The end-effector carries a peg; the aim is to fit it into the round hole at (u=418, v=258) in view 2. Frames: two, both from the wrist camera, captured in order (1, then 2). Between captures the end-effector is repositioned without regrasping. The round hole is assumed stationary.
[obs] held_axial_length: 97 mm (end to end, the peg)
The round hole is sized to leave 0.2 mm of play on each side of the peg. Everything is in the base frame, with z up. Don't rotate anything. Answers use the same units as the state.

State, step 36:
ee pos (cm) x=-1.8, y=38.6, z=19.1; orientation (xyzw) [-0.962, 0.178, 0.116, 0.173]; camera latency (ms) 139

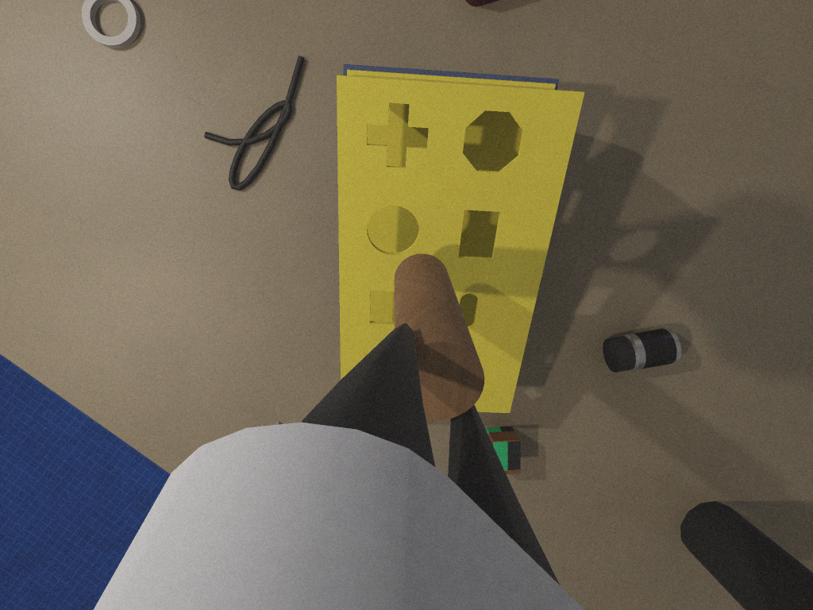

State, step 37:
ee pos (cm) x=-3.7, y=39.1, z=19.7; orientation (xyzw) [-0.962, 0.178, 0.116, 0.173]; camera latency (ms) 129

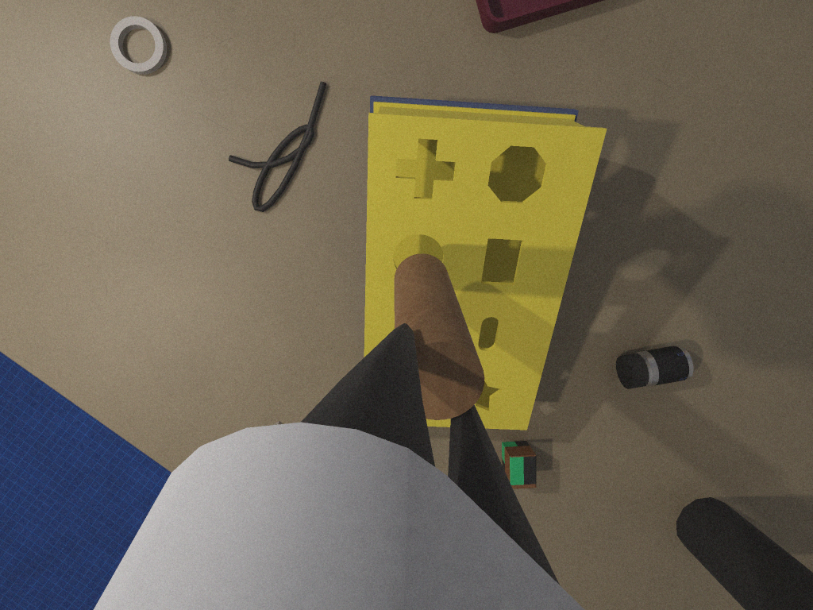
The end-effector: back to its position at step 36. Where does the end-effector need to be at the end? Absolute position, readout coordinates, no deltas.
x=-1.8, y=38.6, z=19.1
